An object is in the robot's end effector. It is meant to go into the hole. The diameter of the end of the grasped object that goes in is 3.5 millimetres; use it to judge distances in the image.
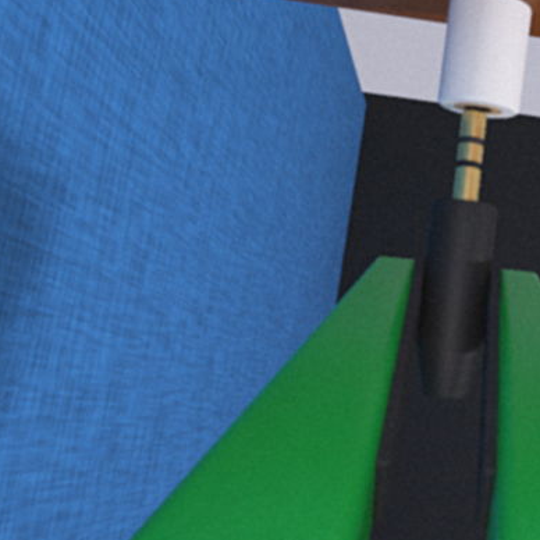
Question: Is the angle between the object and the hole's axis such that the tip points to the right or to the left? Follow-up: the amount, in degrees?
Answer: 1 degree left

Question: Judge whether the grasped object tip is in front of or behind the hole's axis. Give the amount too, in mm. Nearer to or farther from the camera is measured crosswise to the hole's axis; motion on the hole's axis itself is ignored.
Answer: 0.7 mm behind

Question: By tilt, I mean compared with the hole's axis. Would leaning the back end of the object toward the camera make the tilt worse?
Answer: Yes

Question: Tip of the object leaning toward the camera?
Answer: No
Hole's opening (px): (478, 108)
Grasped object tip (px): (474, 111)
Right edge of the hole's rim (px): (492, 110)
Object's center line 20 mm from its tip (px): (460, 247)
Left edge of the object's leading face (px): (466, 110)
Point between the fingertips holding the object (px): (456, 284)
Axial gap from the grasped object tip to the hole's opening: 0.3 mm
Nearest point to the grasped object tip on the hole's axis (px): (477, 110)
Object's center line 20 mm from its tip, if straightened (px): (457, 248)
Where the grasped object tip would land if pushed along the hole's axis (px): (474, 109)
